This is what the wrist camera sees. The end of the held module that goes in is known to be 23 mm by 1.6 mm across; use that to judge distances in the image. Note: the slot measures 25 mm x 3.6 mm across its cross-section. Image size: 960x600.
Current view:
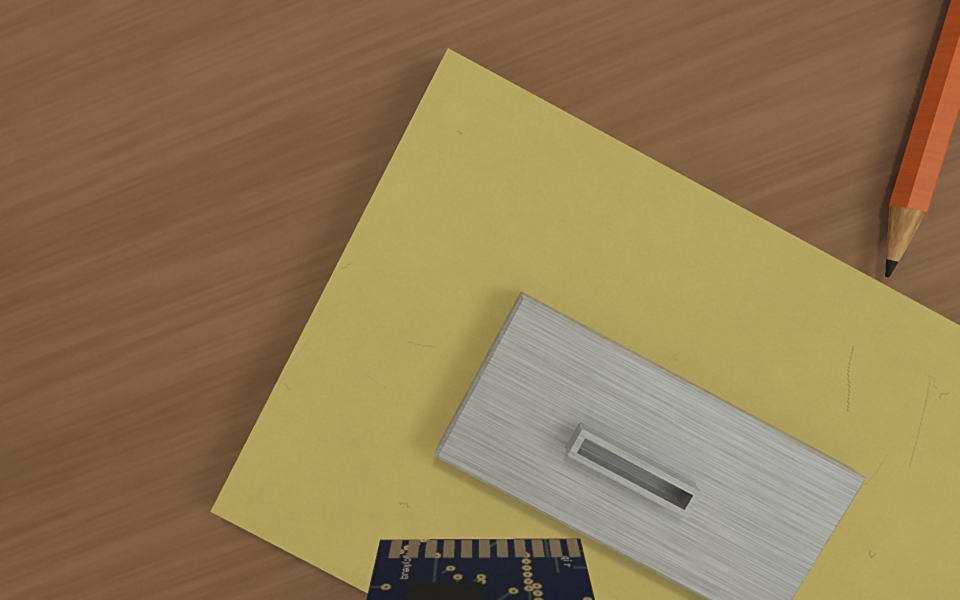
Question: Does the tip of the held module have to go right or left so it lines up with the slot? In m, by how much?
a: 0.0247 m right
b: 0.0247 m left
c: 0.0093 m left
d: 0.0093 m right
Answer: a
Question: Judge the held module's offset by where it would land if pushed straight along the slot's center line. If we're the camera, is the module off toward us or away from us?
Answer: toward us
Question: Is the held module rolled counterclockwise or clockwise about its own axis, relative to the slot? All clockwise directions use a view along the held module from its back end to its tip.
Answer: Counterclockwise
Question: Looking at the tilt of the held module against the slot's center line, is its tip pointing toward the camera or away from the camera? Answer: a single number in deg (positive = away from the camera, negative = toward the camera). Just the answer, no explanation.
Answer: -8
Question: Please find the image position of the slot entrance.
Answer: (635, 474)
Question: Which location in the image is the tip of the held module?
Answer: (480, 544)
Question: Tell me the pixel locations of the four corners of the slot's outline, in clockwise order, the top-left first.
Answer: (585, 437), (693, 495), (684, 510), (576, 453)
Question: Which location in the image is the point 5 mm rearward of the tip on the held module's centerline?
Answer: (480, 569)
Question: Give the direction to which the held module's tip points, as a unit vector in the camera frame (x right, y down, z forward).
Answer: [0.00, -0.24, 0.97]
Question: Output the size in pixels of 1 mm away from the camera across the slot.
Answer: 4.8
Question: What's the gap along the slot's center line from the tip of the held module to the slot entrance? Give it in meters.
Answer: 0.0674 m
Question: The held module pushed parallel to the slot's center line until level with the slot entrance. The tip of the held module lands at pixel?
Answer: (488, 405)
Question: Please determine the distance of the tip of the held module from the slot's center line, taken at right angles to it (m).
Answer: 0.0329 m
